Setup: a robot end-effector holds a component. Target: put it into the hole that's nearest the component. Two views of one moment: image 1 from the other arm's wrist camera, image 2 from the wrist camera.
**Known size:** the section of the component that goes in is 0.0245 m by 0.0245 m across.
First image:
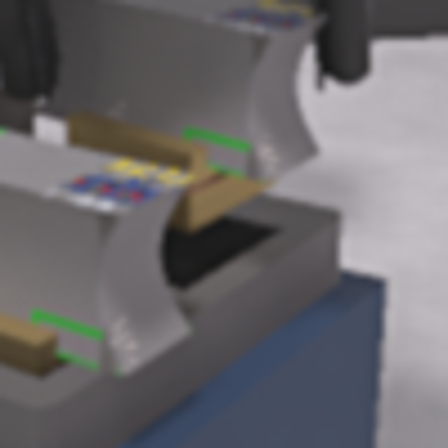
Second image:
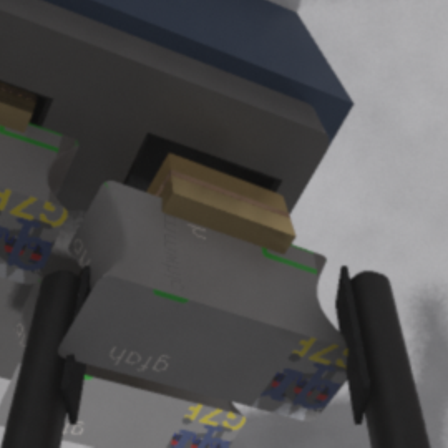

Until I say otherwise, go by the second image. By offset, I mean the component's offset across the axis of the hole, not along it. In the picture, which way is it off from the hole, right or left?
right

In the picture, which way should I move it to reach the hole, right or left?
left

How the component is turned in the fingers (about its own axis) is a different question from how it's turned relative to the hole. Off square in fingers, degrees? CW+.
+28°

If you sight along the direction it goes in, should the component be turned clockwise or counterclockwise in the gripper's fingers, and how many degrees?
Counterclockwise, 28 degrees

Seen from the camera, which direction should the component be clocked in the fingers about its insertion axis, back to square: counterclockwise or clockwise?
counterclockwise

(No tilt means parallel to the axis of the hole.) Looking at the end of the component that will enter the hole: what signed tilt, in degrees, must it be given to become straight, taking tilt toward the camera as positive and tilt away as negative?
-3°

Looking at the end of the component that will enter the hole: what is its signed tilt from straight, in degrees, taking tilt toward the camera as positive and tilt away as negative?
3°

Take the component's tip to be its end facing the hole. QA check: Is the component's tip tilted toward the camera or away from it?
The tip is tilted 3° toward the camera.

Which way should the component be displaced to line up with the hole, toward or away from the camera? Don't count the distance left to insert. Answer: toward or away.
away

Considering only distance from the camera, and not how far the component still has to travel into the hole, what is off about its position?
It is too close to the camera

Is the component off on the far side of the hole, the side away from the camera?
No

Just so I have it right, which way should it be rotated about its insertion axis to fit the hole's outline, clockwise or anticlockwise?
Anticlockwise
